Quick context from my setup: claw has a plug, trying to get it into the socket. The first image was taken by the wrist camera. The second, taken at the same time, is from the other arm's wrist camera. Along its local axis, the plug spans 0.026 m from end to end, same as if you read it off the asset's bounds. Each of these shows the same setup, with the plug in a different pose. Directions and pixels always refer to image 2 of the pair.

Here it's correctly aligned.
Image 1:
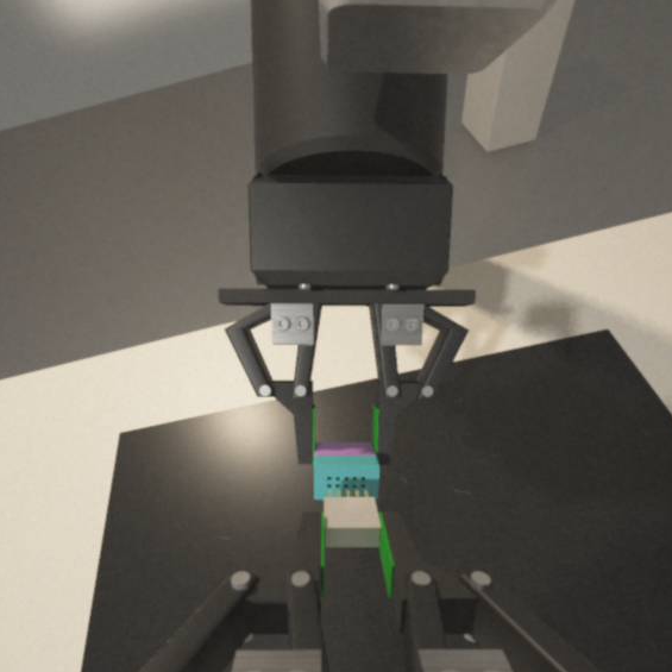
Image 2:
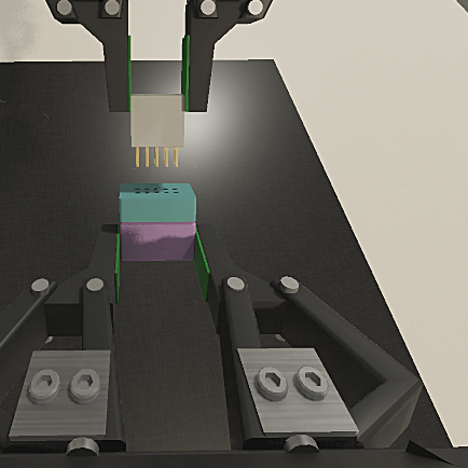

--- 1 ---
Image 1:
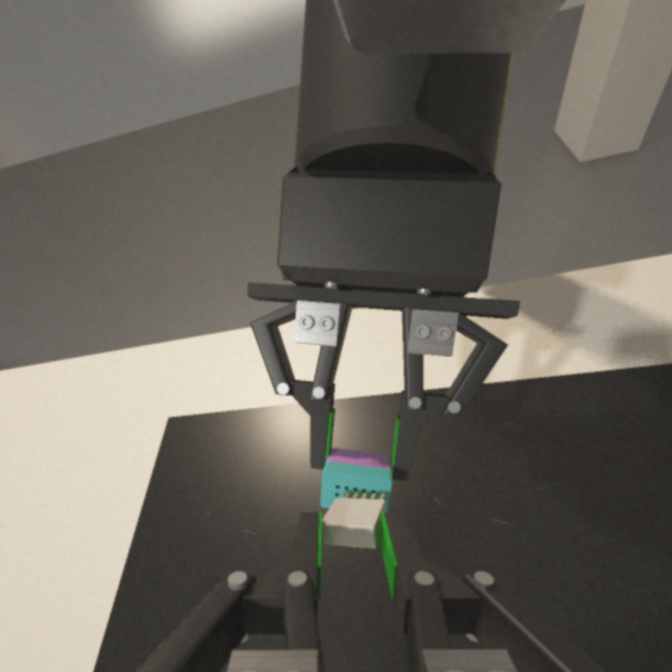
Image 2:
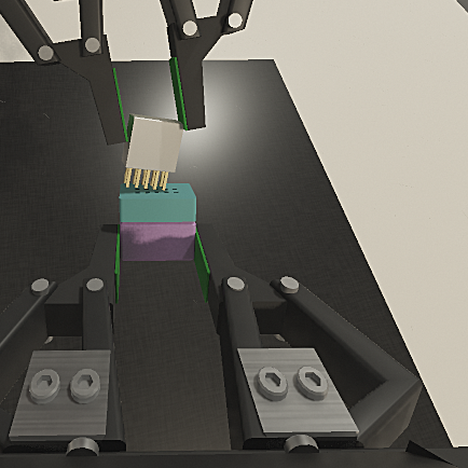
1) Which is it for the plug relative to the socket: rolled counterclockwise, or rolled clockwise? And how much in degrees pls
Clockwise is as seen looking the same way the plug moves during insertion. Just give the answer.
13° counterclockwise

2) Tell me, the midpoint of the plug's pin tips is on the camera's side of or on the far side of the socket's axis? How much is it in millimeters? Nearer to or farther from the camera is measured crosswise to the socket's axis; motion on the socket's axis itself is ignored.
0.3 mm to the far side

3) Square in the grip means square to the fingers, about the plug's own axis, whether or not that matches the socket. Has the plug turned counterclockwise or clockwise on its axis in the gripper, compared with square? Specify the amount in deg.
9° counterclockwise
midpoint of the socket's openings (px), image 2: [156, 190]
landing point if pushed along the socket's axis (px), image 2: [144, 190]

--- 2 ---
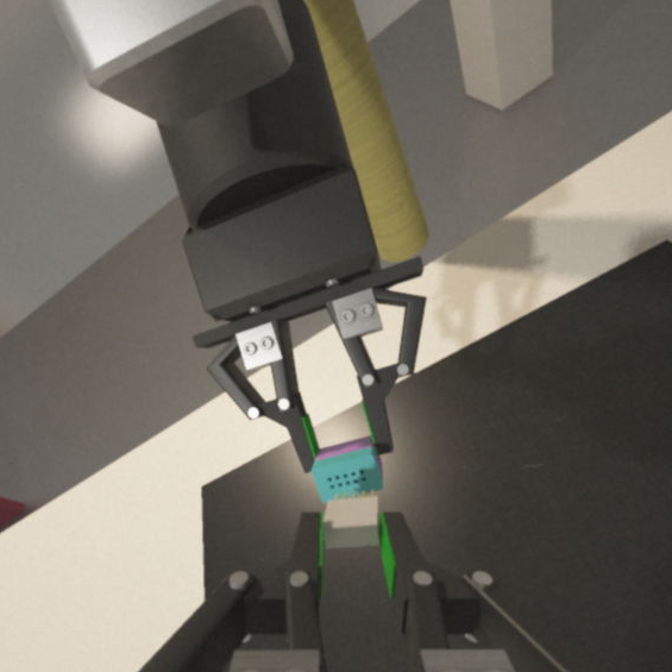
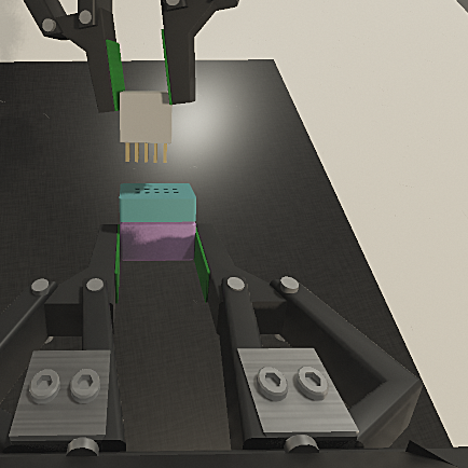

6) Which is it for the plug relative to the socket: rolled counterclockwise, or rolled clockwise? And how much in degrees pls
8° clockwise

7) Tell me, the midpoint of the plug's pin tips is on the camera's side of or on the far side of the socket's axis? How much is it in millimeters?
2.9 mm to the far side

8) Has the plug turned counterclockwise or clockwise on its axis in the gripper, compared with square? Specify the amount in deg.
11° counterclockwise

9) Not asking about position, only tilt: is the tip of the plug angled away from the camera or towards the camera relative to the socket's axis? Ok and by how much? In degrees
0°
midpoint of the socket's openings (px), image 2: [156, 190]
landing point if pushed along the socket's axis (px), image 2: [146, 187]

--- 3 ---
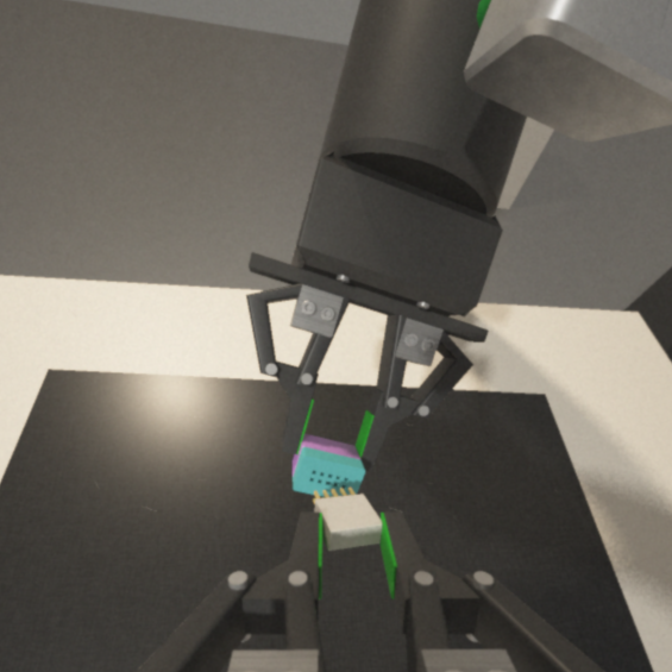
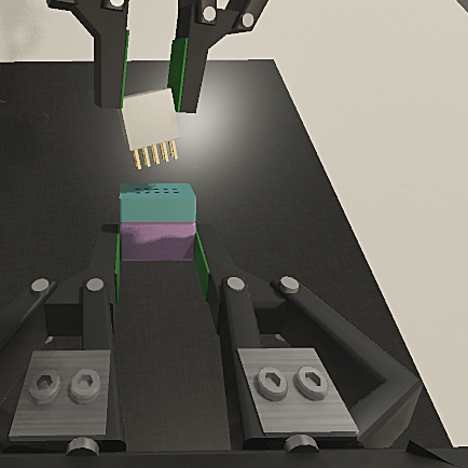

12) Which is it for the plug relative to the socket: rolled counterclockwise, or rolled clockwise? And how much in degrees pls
13° counterclockwise

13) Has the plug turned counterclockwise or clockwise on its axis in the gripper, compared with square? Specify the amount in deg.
5° clockwise

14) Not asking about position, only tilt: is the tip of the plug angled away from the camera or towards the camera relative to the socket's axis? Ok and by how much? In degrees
2° away
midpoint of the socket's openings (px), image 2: [156, 190]
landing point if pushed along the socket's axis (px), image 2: [156, 190]

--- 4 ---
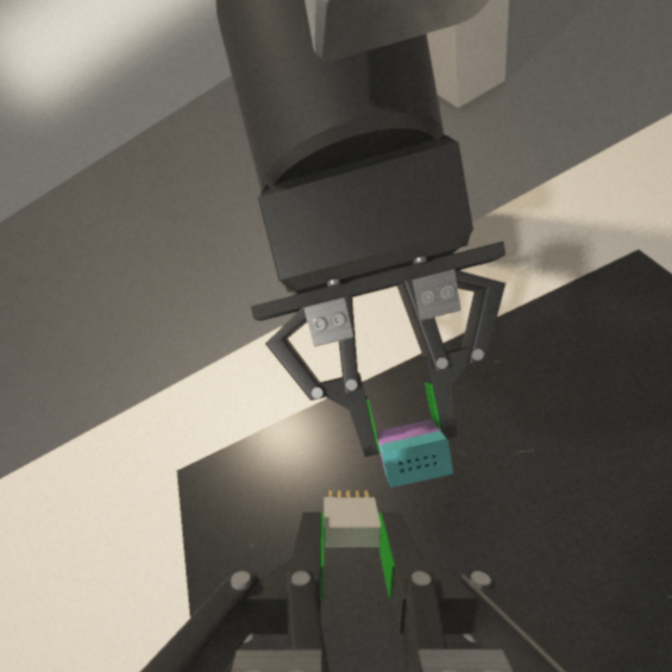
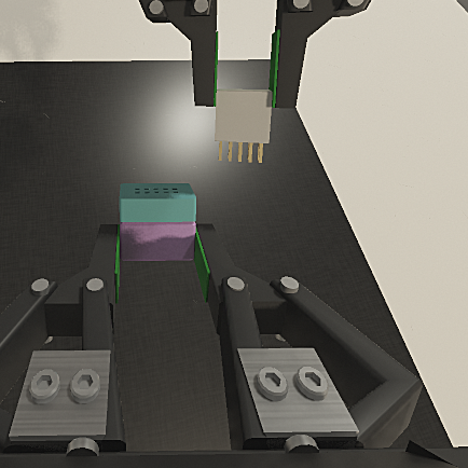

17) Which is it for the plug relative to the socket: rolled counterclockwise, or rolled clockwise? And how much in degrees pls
14° clockwise

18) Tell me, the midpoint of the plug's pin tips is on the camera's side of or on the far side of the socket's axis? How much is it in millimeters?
7.0 mm to the far side

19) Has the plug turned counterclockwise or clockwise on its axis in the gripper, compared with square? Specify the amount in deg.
0°

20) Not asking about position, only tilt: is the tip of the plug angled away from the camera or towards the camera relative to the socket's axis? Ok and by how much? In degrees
1° away
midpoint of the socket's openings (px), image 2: [156, 190]
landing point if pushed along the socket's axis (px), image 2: [238, 189]
